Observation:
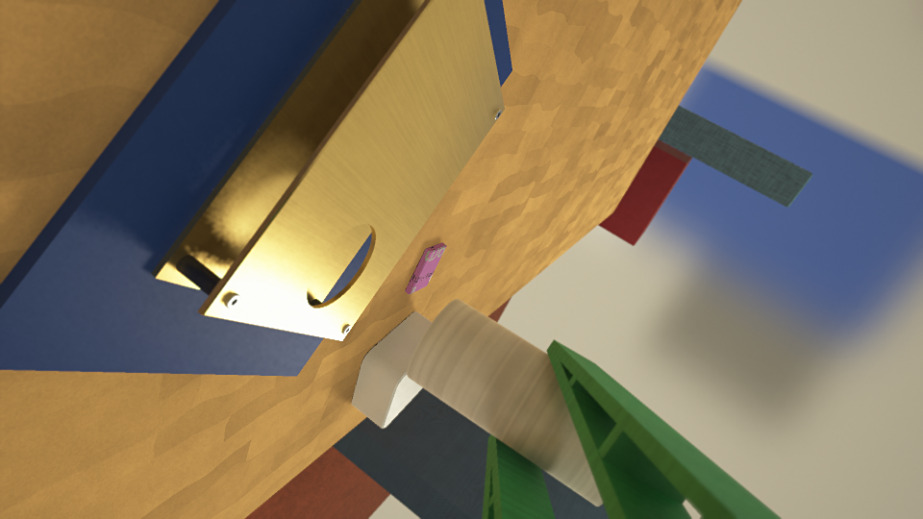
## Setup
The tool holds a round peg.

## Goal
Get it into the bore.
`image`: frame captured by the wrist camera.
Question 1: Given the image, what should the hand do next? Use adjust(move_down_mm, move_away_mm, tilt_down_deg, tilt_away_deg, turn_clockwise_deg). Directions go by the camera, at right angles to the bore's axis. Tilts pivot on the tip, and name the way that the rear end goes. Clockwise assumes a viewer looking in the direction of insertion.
adjust(-1.5, 2.0, 2, 0, 0)

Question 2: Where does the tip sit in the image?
[434, 338]

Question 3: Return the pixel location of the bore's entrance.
[343, 266]

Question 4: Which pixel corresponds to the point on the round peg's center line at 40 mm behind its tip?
[554, 416]

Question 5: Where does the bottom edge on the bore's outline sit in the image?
[312, 307]

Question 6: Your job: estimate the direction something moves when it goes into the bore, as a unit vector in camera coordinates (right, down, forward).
[-0.81, -0.53, 0.26]

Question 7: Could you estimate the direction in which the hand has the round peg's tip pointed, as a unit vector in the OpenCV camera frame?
[-0.83, -0.50, 0.26]

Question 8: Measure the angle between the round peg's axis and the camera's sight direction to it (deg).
77 degrees

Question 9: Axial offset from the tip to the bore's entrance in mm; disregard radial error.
37.3 mm

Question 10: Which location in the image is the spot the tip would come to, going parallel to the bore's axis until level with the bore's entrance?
[337, 269]

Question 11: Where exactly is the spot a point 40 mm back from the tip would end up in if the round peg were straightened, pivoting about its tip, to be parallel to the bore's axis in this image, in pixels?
[551, 421]
